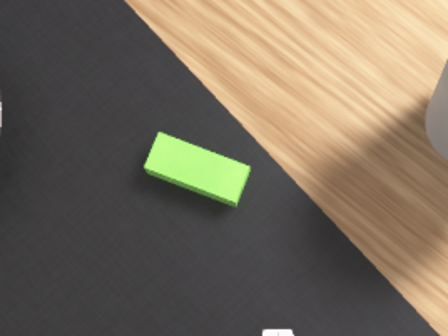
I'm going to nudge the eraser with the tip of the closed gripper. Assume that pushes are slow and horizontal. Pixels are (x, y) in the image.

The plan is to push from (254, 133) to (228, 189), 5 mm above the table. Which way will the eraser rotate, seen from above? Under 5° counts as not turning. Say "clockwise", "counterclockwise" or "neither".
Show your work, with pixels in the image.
In the image, it goes mostly down.
The center of mass is at (197, 170).
The push's line passes right of the center of mass.
Pushing down, right of the center of mass, turns it clockwise.
Answer: clockwise
